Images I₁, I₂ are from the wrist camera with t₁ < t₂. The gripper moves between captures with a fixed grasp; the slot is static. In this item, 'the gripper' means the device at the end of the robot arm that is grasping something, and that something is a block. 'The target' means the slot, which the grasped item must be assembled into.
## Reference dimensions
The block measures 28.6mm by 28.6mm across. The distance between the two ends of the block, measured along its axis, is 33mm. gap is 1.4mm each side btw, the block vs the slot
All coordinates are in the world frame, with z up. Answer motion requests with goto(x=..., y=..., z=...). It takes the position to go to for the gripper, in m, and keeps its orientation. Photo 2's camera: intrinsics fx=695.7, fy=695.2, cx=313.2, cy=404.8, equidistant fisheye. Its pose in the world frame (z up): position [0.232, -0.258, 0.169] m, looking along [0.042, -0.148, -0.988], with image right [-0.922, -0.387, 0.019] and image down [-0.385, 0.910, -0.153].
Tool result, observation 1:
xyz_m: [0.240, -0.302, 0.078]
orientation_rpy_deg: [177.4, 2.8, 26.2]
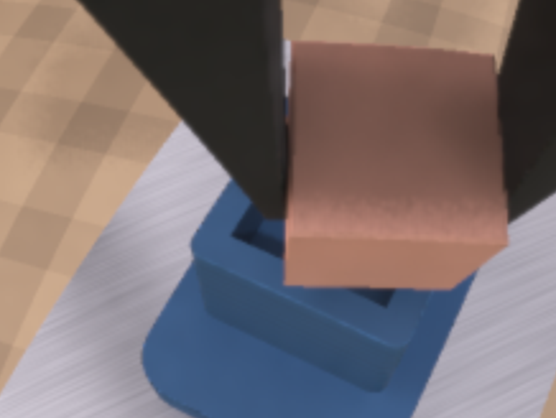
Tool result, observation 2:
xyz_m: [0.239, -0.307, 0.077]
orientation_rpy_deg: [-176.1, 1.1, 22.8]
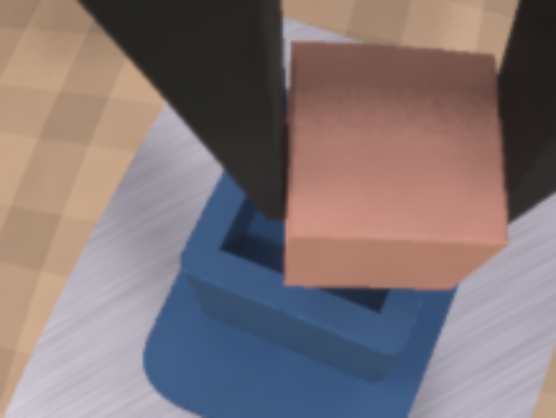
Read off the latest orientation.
[-176.1, 1.1, 22.8]
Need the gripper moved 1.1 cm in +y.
goto(x=0.239, y=-0.296, z=0.077)
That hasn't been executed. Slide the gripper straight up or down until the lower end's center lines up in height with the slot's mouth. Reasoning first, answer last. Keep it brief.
Now at [0.239, -0.307, 0.077]
Move by [0.000, 0.000, -0.007]
x: 0.239 + 0.000 = 0.239
y: -0.307 + 0.000 = -0.307
z: 0.077 - 0.007 = 0.070
Final answer: goto(x=0.239, y=-0.307, z=0.070)
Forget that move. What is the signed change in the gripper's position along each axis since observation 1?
[-0.001, -0.005, -0.001]
